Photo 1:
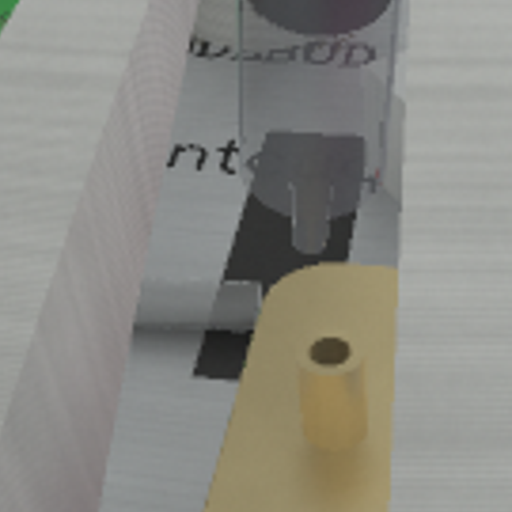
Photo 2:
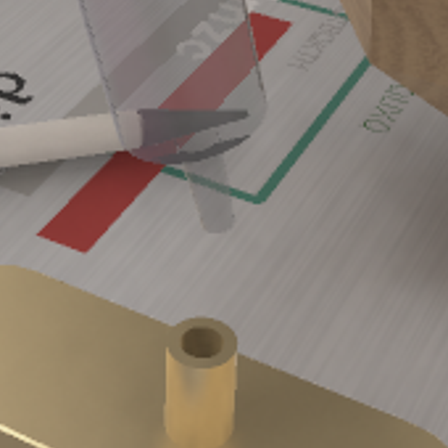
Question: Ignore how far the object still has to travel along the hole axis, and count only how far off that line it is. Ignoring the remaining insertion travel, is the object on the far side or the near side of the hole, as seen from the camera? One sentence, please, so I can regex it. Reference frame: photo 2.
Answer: It is on the far side.

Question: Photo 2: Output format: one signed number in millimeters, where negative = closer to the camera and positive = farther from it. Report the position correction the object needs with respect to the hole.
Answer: -1.2

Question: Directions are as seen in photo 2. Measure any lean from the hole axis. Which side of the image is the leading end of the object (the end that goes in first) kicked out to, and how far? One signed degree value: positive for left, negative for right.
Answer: -13.1°

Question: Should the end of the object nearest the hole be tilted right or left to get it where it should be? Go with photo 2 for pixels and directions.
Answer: left

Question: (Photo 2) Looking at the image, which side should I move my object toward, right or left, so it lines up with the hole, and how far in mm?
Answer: Left, 1.5 mm

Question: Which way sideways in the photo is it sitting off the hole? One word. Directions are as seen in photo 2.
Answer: right
